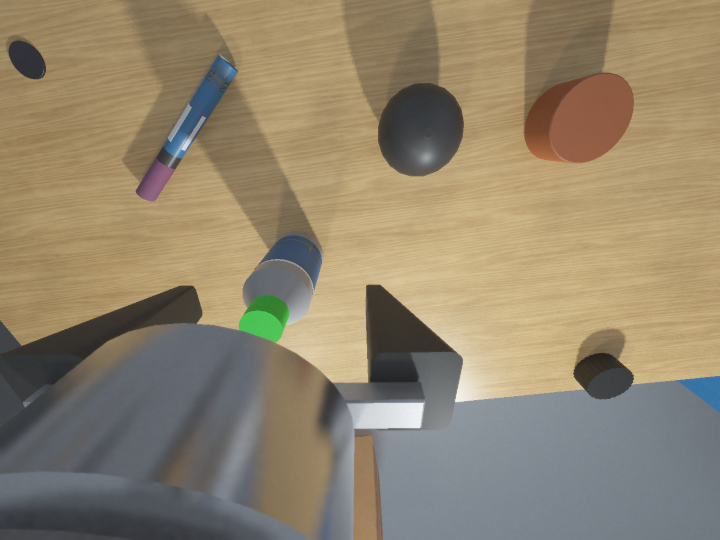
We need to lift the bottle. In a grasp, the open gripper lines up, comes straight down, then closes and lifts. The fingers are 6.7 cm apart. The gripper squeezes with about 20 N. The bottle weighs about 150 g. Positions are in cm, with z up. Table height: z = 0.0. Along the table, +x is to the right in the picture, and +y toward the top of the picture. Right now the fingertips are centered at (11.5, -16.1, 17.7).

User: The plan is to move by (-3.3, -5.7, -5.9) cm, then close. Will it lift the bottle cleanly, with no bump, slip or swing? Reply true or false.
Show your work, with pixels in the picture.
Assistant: Open fingertips: (215, 326) and (314, 326)
Their height above the table: 11.8 cm
Way in: clear.
The fingers overlap it by 0.9 cm from their tips.
Width at the pads: 2.7 cm
Once gripped, the pads press on it head-on.
Weight: about 150 g
Center of mass: (287, 277), 0.5 cm horizontally from the middle of where it's gripped
The pads can hold that.
Answer: true
